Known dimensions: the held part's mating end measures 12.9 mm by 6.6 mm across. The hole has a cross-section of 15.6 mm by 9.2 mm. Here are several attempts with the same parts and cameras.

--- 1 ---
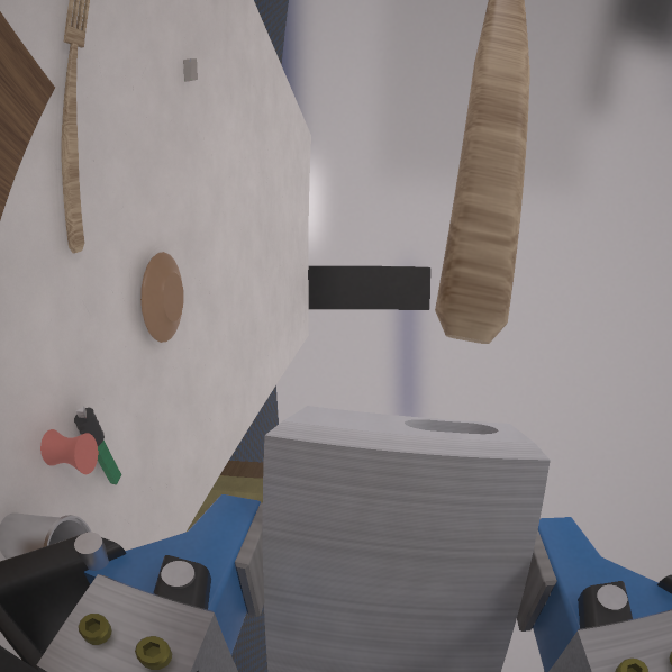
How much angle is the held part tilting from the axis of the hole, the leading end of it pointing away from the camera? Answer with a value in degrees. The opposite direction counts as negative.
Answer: -7
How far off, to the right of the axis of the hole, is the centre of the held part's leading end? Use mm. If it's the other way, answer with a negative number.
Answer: 1
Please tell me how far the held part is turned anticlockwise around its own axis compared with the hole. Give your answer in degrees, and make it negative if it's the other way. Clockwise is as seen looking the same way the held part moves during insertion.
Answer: 0
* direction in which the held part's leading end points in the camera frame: [-0.19, 0.97, -0.14]

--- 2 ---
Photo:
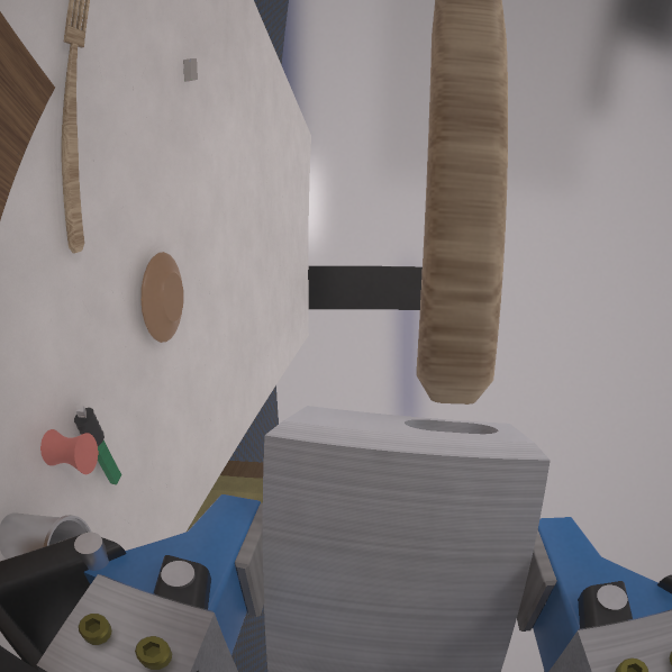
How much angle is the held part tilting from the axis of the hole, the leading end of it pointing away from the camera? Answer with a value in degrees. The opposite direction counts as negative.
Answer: 12
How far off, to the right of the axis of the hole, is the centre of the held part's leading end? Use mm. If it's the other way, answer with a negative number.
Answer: 0
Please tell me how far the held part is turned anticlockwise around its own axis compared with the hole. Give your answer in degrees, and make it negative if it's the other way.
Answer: 0
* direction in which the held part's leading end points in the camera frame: [-0.05, 0.99, 0.16]
